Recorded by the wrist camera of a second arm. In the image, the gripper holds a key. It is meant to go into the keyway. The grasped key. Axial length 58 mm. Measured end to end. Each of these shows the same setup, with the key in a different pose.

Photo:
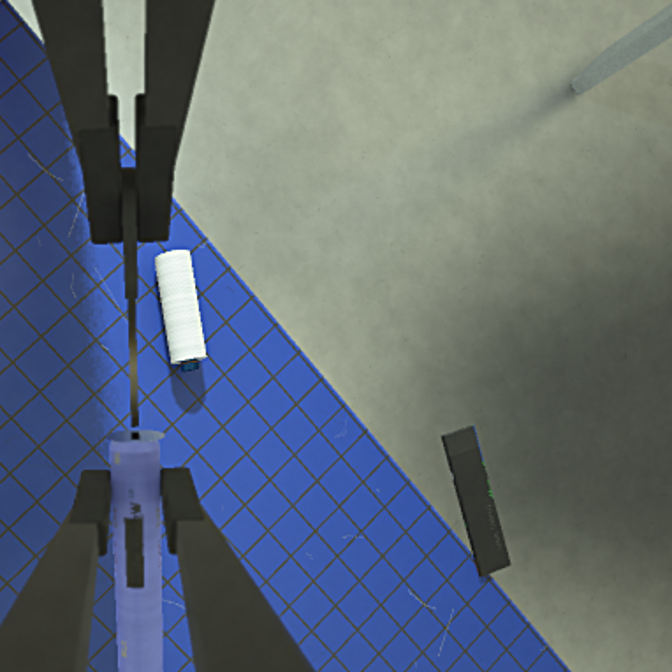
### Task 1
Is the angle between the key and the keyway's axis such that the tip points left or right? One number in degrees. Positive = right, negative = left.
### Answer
0
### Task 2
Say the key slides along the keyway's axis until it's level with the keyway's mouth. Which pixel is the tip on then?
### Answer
[135, 436]

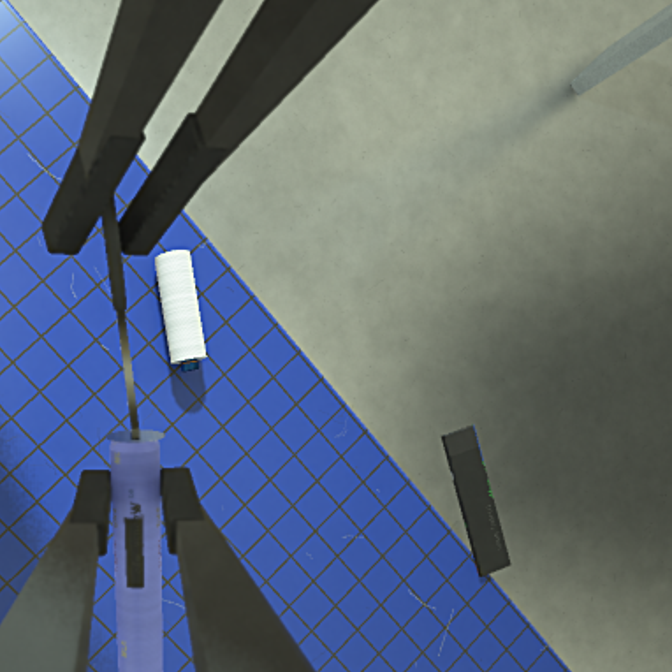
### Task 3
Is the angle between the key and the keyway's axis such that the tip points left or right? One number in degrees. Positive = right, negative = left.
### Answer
+6
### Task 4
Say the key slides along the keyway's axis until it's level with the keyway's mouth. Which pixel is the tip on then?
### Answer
[136, 438]

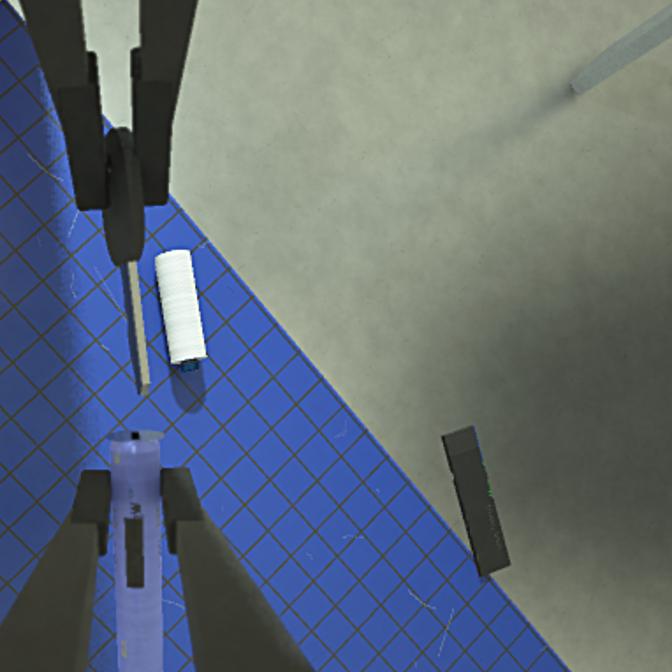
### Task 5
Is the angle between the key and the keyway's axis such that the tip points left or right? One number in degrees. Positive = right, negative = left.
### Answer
+5
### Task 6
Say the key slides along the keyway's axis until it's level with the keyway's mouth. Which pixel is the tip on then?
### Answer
[143, 435]

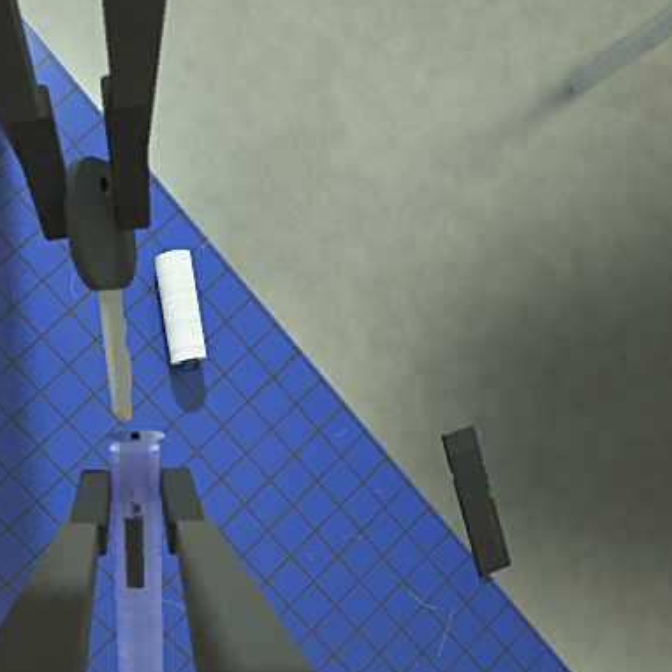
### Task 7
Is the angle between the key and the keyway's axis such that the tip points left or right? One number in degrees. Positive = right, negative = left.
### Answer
+5
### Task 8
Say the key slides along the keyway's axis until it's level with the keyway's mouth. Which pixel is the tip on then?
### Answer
[126, 438]

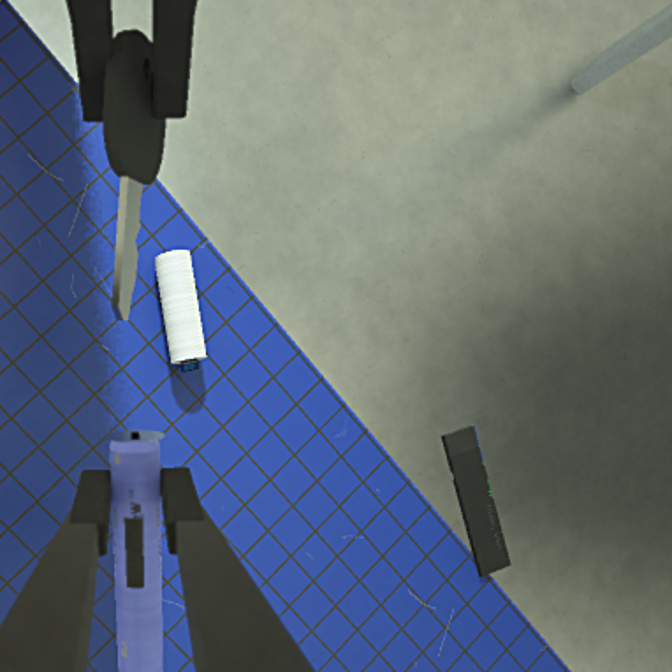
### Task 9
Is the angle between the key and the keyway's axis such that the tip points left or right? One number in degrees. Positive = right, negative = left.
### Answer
-6
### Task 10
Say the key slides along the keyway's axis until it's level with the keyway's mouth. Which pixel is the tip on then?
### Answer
[125, 434]

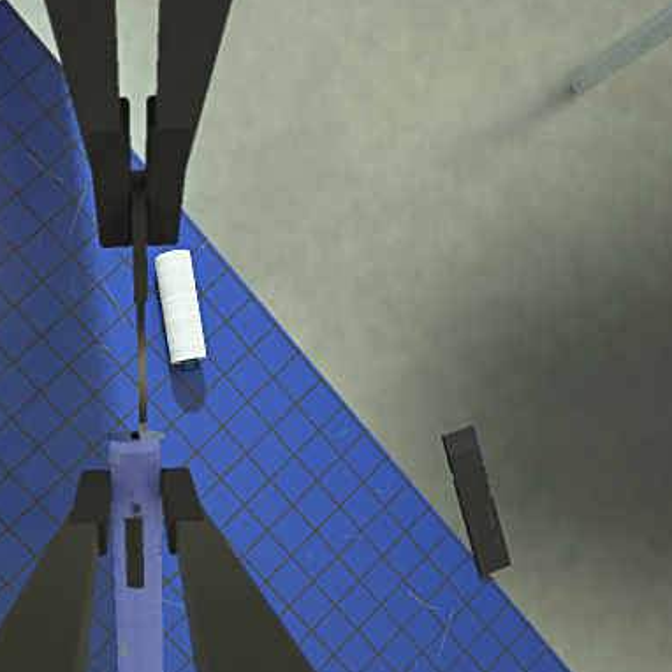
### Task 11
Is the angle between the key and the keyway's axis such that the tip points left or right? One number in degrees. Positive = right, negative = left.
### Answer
0
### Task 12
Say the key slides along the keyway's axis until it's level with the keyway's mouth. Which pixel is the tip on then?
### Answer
[143, 437]

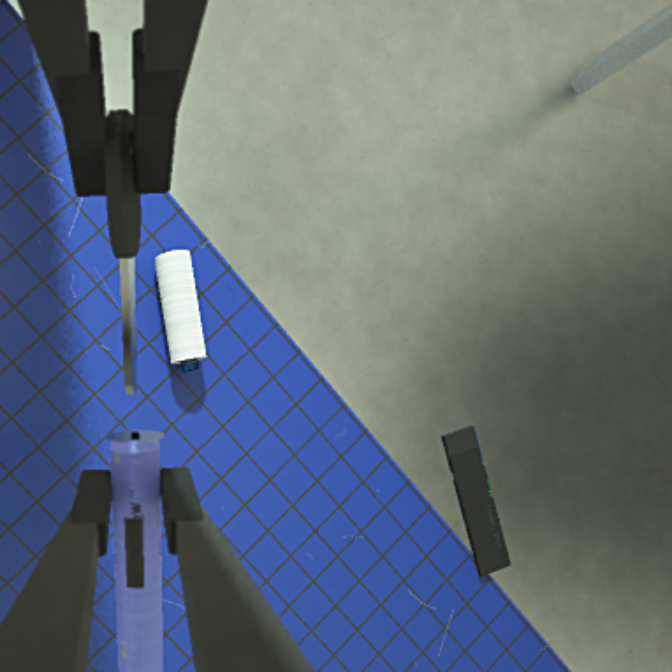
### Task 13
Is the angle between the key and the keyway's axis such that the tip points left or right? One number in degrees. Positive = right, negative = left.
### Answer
0
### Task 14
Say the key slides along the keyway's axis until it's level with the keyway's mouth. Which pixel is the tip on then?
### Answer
[133, 439]

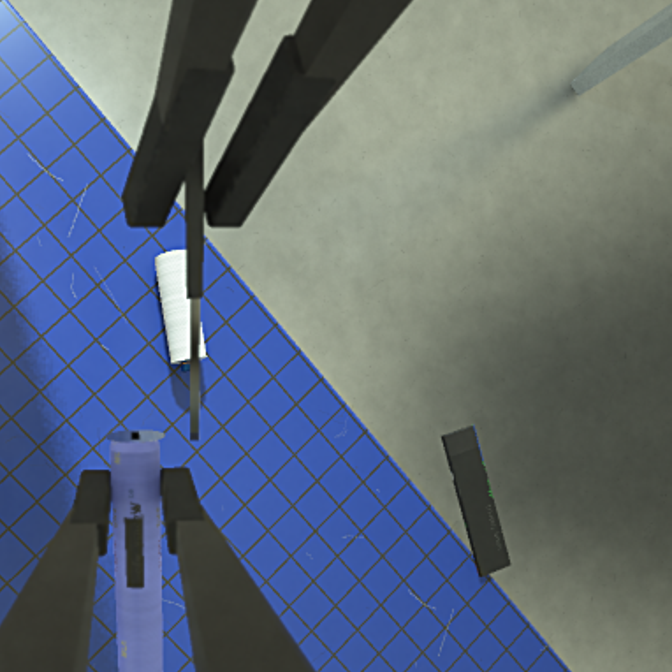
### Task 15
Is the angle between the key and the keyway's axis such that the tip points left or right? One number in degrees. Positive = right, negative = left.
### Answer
0
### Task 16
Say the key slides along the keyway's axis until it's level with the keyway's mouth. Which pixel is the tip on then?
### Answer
[194, 450]
